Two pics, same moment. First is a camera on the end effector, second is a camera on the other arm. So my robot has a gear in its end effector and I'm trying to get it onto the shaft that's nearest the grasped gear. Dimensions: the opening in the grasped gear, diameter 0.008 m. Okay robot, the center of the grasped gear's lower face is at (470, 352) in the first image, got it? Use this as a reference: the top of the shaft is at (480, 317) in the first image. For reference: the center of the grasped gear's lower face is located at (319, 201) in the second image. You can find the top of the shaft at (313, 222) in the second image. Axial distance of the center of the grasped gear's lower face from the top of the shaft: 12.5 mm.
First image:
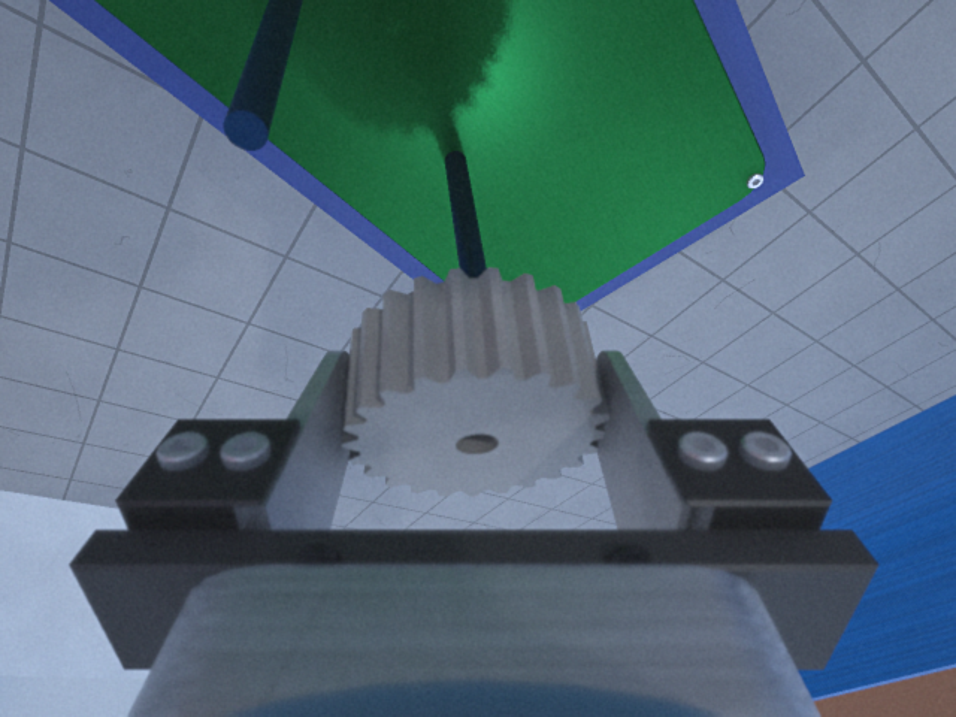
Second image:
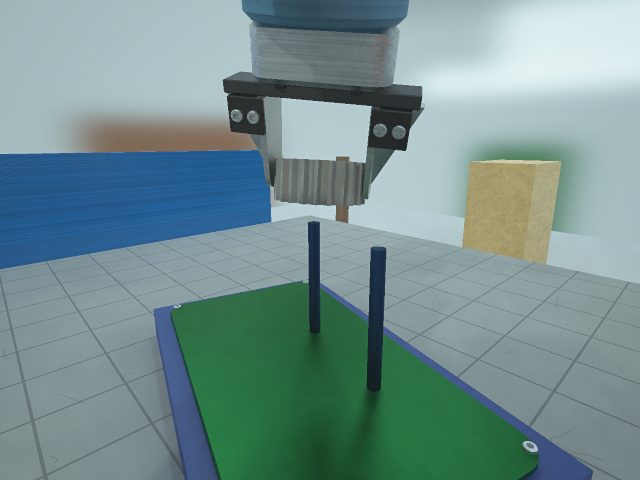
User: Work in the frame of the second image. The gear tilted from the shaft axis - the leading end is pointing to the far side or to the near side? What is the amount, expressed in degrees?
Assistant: 4 degrees to the near side
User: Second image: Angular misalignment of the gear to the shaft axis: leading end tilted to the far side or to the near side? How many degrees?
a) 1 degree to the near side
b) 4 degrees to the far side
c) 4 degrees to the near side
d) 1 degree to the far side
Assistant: c
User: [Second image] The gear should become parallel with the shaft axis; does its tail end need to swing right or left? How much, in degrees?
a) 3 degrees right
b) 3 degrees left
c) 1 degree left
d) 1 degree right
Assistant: b
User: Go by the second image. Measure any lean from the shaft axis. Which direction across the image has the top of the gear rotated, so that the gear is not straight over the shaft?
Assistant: Right
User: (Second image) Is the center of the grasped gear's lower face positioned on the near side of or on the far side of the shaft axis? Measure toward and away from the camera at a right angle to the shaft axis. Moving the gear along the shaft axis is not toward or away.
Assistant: Near side
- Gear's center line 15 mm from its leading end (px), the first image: (475, 415)
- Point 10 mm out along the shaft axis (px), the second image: (313, 204)
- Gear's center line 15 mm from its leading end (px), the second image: (320, 172)
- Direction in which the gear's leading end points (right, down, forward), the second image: [-0.05, 0.98, 0.17]
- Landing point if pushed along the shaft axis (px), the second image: (319, 223)
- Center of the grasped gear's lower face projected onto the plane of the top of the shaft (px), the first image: (464, 310)
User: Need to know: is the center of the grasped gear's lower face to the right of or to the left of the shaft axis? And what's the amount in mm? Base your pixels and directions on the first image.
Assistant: 3.4 mm left
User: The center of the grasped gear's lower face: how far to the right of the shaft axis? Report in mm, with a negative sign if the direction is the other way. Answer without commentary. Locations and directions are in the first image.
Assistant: -3.4
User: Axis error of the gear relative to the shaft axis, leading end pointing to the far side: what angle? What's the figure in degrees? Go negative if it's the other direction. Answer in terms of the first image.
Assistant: -4
